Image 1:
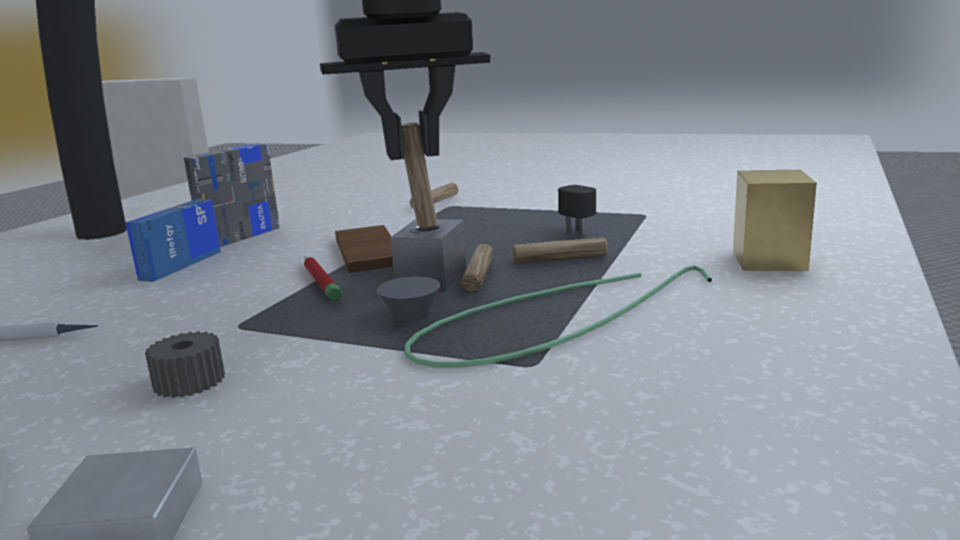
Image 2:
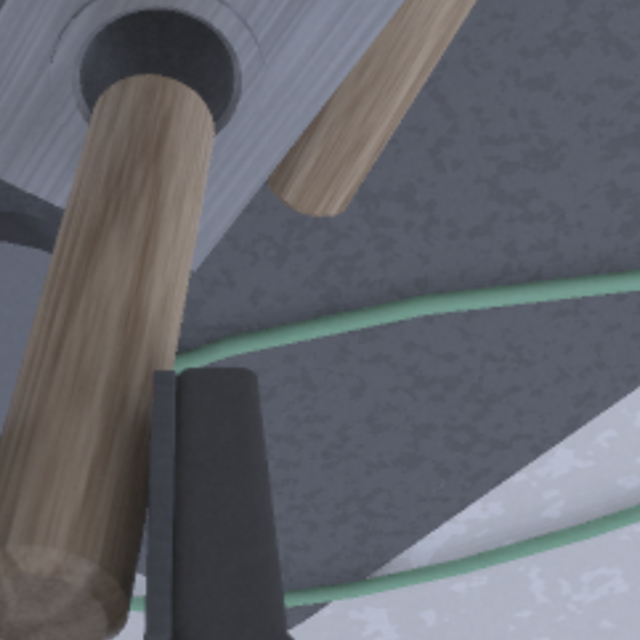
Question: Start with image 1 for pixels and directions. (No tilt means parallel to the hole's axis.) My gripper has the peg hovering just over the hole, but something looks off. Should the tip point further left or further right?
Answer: Further left.

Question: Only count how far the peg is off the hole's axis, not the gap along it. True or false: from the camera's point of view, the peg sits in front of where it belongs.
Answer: True

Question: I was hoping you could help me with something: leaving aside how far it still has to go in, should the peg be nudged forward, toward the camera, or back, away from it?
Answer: back

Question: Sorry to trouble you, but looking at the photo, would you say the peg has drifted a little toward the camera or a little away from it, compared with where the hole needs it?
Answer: toward
